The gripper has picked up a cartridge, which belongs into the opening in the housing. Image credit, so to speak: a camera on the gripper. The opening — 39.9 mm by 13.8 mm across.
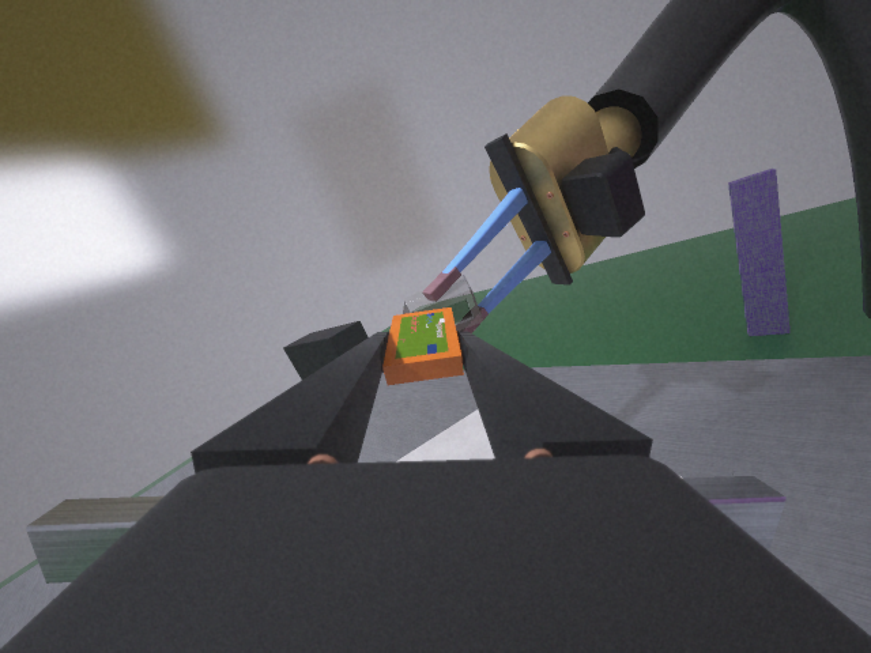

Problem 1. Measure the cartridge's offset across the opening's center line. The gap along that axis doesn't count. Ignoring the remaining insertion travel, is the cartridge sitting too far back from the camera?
No.
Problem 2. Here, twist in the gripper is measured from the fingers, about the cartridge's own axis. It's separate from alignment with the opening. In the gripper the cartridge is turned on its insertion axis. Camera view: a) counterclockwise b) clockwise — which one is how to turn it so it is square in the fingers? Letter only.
b
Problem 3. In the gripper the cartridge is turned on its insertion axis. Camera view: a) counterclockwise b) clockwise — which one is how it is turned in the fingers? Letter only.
a
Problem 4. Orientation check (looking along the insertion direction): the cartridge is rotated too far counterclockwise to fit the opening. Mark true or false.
False
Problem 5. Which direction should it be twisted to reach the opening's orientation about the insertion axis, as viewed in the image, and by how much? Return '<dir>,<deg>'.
counterclockwise,14
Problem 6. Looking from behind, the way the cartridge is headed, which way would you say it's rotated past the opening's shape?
Clockwise.
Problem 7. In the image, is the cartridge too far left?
Yes
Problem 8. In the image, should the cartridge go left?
No
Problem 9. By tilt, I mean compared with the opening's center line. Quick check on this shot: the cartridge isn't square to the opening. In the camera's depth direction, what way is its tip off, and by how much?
Toward the camera, 2°
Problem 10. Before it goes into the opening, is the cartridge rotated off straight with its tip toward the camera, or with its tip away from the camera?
It's rotated with its tip toward the camera.
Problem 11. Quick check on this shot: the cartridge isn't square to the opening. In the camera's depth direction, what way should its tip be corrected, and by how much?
Away from the camera, 2°
